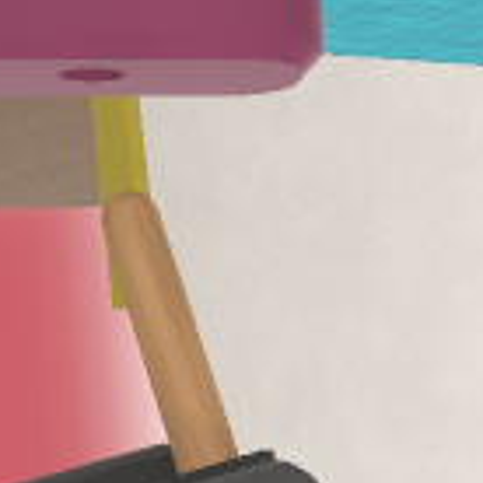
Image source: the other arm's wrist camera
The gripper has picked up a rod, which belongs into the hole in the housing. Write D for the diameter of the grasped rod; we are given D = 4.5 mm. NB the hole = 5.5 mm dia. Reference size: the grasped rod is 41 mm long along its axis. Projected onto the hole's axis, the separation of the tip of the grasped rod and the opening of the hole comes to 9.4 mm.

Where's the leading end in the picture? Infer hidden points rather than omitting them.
[122, 193]
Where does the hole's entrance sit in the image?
[92, 75]
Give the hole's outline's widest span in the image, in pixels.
70
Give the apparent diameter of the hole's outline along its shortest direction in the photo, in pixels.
13
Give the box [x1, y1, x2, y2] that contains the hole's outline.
[57, 68, 126, 81]
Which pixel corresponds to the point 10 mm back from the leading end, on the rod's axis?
[162, 320]
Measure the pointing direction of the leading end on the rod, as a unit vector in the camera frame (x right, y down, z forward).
[-0.30, -0.90, 0.33]
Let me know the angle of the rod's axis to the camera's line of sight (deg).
79
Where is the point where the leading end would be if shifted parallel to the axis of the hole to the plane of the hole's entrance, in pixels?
[121, 73]
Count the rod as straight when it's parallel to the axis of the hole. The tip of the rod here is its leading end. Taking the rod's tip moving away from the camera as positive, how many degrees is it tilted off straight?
6°
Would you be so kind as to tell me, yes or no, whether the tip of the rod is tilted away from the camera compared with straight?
Yes
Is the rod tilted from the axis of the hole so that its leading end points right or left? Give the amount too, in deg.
17° left
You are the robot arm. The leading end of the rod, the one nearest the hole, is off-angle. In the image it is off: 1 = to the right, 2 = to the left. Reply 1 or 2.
2
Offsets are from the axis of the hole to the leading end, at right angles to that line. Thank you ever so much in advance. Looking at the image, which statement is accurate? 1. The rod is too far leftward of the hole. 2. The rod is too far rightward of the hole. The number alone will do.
2
